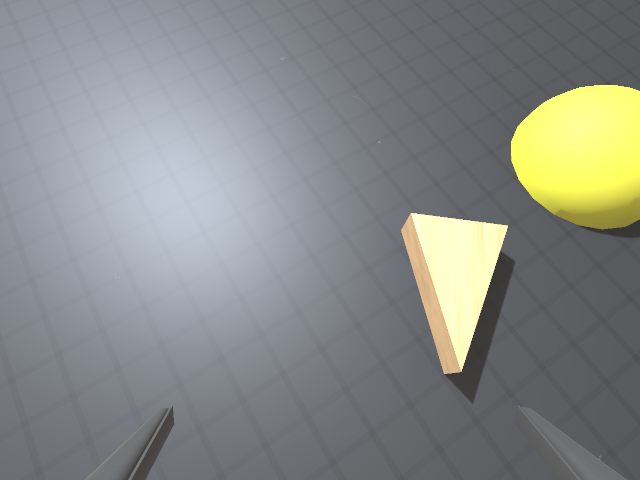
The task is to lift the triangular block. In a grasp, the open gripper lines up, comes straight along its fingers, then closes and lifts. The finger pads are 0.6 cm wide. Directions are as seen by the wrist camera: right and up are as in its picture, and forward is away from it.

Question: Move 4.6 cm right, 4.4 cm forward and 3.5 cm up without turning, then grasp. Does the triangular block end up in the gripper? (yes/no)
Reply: yes

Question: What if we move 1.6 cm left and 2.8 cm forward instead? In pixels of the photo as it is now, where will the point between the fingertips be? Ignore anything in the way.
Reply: (296, 377)

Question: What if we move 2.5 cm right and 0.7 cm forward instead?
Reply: (428, 403)

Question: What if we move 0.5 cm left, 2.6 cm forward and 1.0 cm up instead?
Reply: (326, 349)
